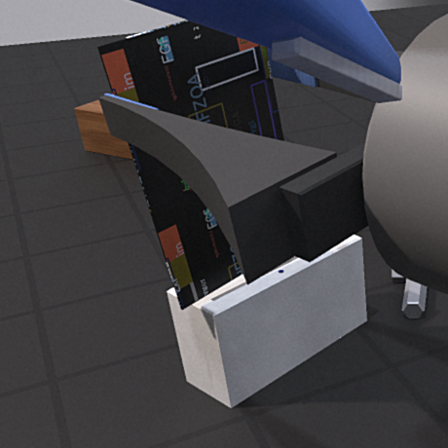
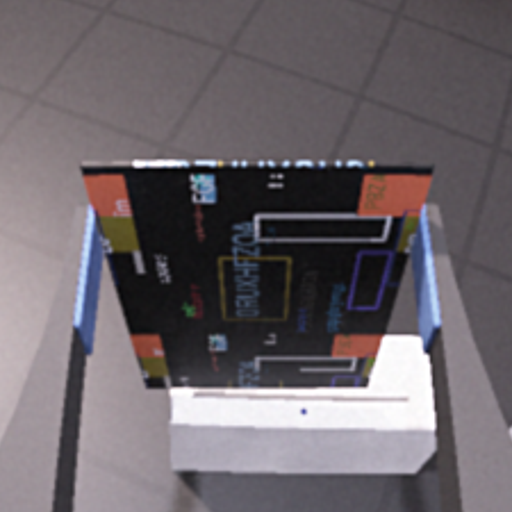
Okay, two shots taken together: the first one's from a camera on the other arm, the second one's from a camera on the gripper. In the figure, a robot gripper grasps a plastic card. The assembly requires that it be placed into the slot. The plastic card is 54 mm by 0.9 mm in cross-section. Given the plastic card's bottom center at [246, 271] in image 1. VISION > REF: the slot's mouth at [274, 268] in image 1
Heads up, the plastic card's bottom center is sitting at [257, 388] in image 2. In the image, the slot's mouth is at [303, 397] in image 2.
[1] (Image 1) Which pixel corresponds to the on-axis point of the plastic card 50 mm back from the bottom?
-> [213, 138]
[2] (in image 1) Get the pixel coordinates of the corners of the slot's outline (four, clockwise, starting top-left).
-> [211, 298], [325, 241], [329, 242], [214, 300]
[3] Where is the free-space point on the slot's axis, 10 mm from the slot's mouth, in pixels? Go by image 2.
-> [309, 382]
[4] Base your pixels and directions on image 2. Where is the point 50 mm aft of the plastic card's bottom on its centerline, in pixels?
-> [257, 284]
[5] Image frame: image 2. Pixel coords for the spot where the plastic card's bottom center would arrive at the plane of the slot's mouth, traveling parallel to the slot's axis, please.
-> [255, 394]
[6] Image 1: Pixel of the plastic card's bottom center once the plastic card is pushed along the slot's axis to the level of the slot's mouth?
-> [247, 281]
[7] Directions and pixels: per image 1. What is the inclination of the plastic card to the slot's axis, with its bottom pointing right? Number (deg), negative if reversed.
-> 4
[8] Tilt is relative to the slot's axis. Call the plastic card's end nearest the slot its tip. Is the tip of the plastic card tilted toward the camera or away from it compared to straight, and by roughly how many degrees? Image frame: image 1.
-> Away from the camera, 3°
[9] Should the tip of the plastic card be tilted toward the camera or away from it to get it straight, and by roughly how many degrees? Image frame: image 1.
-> Toward the camera, 3°
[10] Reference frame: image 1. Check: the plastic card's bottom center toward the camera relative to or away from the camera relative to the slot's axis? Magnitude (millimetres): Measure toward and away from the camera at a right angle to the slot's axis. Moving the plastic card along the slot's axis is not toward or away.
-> Toward, 6.5 mm
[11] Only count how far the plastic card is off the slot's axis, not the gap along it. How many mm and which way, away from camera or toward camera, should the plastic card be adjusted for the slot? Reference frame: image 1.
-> 6.5 mm away from the camera.
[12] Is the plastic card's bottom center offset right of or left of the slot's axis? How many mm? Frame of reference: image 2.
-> Left, 11.5 mm
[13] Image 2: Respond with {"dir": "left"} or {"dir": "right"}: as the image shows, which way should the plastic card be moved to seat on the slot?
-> {"dir": "right"}
